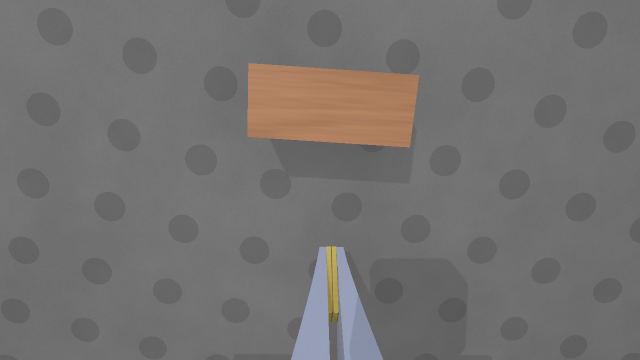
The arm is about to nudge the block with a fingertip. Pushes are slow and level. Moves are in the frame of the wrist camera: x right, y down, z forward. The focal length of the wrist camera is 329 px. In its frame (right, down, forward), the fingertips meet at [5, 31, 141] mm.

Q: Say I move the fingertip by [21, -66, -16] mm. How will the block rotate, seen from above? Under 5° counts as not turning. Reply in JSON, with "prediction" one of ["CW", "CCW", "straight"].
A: {"prediction": "CCW"}

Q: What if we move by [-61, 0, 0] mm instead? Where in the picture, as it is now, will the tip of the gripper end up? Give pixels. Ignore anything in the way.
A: [189, 251]
